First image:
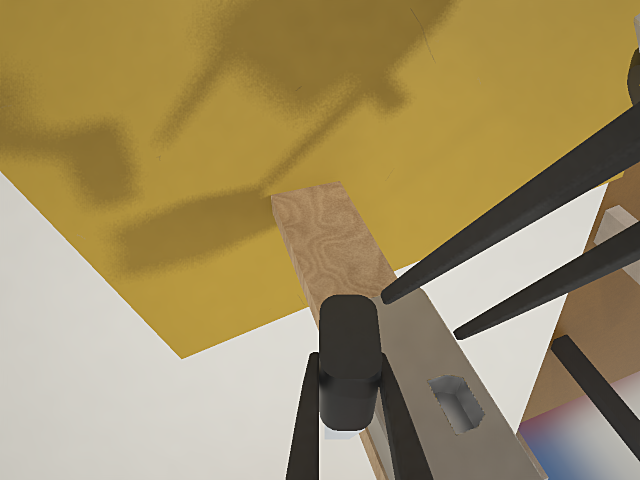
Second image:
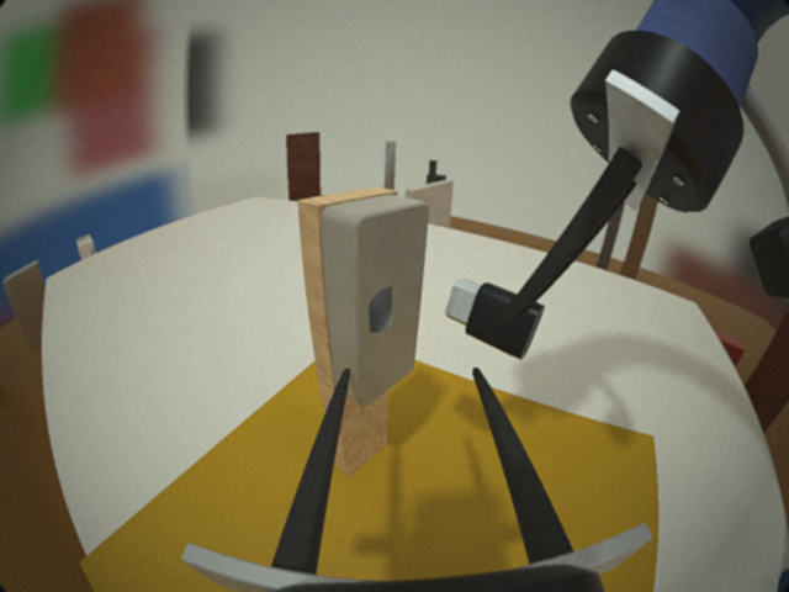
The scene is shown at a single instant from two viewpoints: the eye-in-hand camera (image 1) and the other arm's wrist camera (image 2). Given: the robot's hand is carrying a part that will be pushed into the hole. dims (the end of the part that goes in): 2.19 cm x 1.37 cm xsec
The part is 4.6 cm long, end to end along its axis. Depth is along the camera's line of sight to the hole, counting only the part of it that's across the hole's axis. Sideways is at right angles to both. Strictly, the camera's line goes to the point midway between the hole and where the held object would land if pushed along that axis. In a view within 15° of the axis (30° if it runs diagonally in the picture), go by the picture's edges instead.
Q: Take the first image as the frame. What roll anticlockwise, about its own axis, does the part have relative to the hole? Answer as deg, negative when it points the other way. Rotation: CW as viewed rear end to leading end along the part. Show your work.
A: Across its leading end, its midline runs from [324, 408] to [363, 408]
Matched to the hole, that would run from [325, 413] to [361, 402]
So it's rolled about 18° clockwise
=> -18
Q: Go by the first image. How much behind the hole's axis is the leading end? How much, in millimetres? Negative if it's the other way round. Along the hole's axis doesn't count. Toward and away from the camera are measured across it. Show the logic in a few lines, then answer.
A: The first image: leading end at [343, 408], hole at [457, 401]
The second image: leading end at [454, 298], hole at [380, 312]
Let g be the gap along the axis, d the offset away from the first image's camera, and s the offset to the right in the first image
s ≈ -38.0 mm
In the first image it looks -20.9 mm out along the axis: 0.5 g + 0.85 d + 0.17 s = -20.9
In the second image it looks 31.1 mm out along the axis: 0.82 g + 0.02 d - 0.58 s = 31.1
Solving: g = 11.6 mm, d = -23.8 mm
=> -23.8
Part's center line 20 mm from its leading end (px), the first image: [346, 379]
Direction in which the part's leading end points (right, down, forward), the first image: [0.00, 0.71, 0.70]
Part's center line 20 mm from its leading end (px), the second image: [487, 312]
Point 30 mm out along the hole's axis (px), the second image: [435, 341]
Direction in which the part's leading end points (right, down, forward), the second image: [-0.74, -0.36, 0.56]
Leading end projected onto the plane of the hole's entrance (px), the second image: [436, 290]
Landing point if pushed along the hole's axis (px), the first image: [342, 422]
